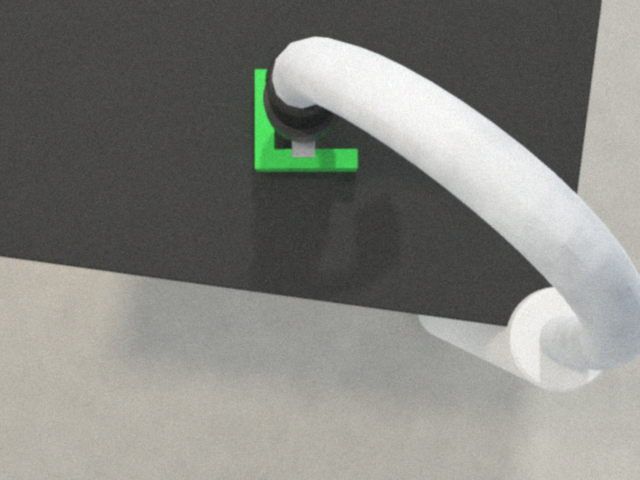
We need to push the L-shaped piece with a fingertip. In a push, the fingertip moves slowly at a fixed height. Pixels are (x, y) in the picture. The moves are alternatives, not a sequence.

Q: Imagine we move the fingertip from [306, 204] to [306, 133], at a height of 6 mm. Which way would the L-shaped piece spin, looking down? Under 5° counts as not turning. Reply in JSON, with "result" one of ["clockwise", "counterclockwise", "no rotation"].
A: {"result": "counterclockwise"}

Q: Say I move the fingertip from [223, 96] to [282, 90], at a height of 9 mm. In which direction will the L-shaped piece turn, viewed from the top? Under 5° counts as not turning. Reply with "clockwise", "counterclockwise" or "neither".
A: clockwise

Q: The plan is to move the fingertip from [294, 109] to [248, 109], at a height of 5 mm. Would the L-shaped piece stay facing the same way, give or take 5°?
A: No
